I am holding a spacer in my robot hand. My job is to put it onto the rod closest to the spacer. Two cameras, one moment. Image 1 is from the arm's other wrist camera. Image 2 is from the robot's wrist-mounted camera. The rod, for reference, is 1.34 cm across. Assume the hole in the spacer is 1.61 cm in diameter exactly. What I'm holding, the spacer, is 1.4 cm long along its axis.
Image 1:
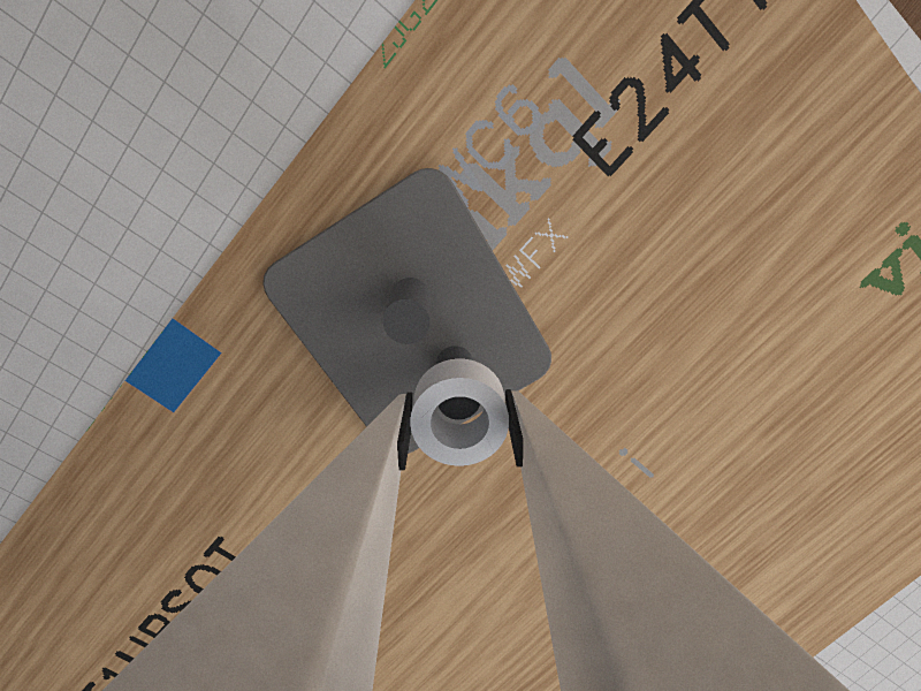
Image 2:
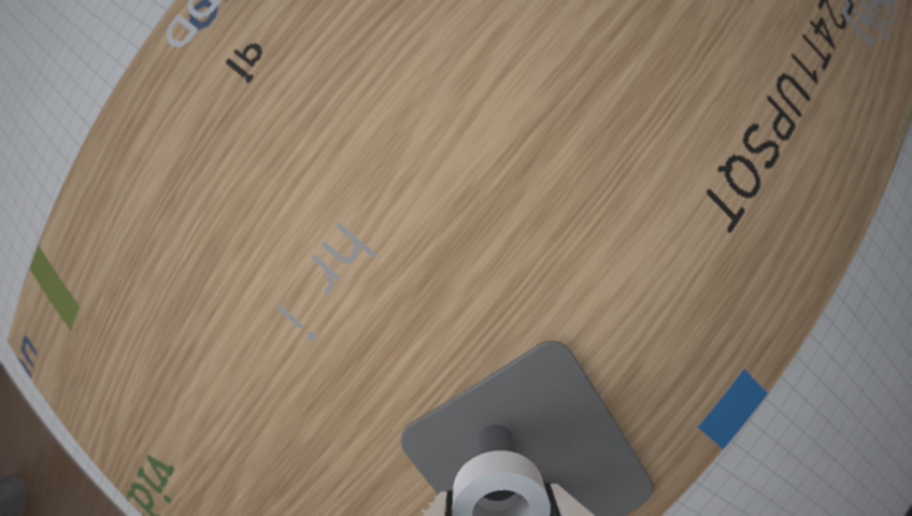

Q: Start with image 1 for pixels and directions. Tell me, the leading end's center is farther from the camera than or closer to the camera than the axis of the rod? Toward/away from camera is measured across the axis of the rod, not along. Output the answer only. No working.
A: closer
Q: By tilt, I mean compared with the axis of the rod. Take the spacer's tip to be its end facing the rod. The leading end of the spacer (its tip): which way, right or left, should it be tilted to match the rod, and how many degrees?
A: Left, 2°
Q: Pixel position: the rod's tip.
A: (459,399)
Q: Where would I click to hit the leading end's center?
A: (459,400)
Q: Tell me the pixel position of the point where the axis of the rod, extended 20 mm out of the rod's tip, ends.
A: (462,431)
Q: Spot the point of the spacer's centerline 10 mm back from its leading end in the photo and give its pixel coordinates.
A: (459,415)
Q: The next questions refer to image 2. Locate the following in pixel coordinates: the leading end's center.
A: (498,489)
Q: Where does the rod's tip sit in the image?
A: (497,483)
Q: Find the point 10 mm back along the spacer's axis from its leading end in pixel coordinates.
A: (500,506)
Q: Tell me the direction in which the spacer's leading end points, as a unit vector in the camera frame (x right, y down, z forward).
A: [0.02, -0.02, 1.00]
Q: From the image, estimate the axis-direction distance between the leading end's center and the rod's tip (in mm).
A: 2 mm
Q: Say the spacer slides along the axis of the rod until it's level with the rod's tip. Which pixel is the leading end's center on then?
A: (497,485)
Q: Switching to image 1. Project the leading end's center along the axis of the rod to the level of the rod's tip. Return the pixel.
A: (458,397)
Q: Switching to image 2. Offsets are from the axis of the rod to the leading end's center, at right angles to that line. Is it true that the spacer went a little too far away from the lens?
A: Yes
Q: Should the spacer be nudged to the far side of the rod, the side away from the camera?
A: No
